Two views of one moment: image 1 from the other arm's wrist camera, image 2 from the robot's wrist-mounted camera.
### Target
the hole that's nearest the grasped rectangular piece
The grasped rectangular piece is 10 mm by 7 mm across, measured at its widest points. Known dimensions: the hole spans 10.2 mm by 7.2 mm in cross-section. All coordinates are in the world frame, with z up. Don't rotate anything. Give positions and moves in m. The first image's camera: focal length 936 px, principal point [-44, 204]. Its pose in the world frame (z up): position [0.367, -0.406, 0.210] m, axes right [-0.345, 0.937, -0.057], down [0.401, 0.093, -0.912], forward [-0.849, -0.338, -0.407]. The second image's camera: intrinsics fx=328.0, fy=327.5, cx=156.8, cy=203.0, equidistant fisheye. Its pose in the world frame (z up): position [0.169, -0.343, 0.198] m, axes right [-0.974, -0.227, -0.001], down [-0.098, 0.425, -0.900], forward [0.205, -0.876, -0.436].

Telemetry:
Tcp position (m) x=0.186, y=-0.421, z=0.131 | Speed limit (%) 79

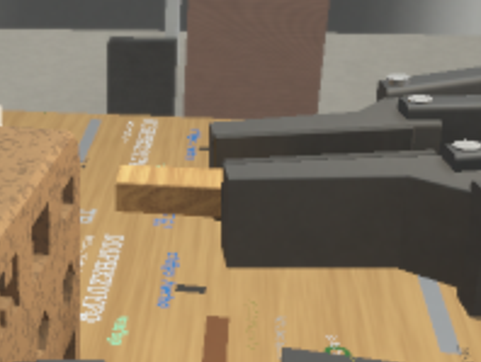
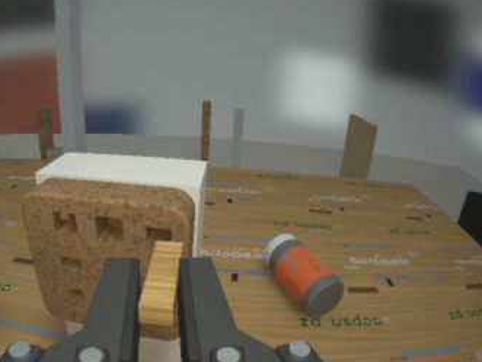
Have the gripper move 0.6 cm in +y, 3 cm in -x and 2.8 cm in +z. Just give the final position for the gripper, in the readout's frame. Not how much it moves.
x=0.156, y=-0.415, z=0.159
